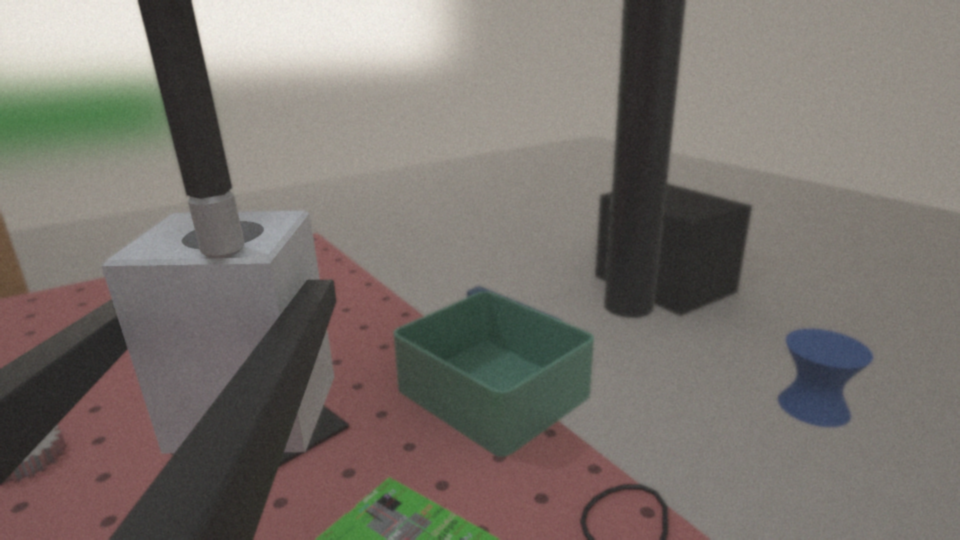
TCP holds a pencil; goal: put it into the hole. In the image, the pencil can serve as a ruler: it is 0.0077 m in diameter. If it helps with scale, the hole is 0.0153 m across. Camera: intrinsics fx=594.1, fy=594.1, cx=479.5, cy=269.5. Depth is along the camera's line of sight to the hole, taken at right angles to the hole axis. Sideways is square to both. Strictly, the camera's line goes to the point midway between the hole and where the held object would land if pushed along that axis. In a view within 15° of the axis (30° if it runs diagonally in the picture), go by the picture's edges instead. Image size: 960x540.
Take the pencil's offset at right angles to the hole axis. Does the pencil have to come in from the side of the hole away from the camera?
No
